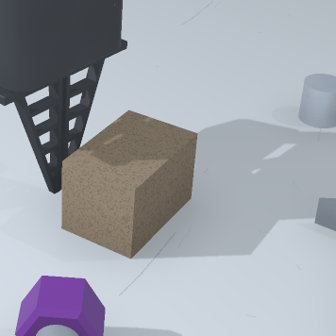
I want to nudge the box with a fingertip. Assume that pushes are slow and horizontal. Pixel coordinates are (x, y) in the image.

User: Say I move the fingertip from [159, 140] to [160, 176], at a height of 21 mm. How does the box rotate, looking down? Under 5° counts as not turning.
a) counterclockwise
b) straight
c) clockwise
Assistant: c
